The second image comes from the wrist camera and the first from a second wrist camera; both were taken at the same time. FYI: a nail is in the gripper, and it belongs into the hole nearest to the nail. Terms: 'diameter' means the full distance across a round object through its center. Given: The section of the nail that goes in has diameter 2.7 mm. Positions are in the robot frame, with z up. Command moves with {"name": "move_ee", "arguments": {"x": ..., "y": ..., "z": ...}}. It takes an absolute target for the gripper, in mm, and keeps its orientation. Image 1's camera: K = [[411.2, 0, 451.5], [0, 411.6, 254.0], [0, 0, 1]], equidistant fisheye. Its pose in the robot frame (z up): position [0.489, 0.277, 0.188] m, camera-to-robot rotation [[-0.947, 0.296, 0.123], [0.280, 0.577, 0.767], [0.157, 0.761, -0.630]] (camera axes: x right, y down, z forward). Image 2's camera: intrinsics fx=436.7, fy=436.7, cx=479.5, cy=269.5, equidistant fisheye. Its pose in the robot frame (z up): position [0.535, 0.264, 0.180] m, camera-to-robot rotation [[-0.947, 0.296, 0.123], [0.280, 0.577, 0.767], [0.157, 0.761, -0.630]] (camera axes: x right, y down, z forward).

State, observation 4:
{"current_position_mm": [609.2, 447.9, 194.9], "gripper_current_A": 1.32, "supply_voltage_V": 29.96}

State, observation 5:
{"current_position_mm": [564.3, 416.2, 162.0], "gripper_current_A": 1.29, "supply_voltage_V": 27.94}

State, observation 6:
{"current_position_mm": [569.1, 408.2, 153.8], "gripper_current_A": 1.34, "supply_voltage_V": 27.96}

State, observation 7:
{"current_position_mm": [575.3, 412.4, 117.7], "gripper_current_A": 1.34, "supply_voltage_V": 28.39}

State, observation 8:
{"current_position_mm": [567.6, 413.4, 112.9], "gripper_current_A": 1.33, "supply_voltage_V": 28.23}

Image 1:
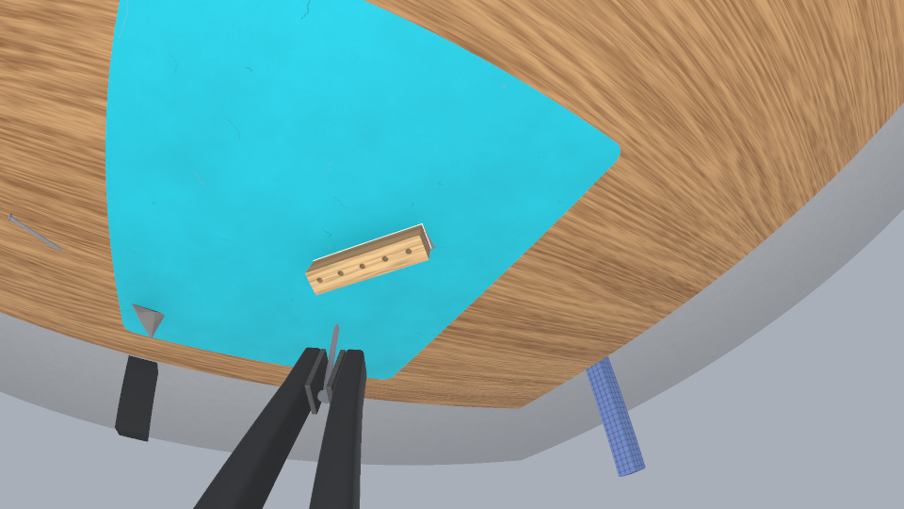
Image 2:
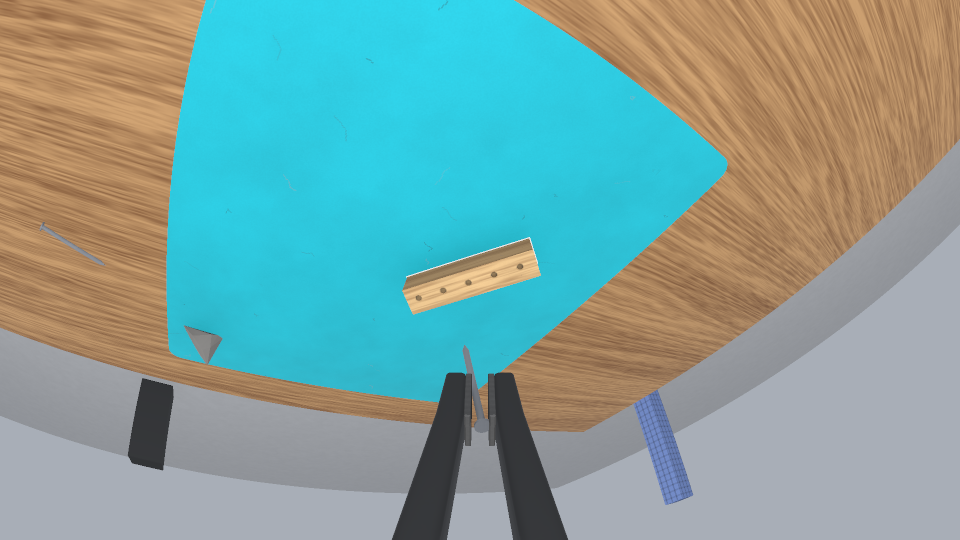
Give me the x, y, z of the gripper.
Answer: [567.6, 413.4, 112.9]

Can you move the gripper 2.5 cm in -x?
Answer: {"name": "move_ee", "arguments": {"x": 542.6, "y": 413.4, "z": 112.9}}

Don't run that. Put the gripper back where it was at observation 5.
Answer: {"name": "move_ee", "arguments": {"x": 564.3, "y": 416.2, "z": 162.0}}
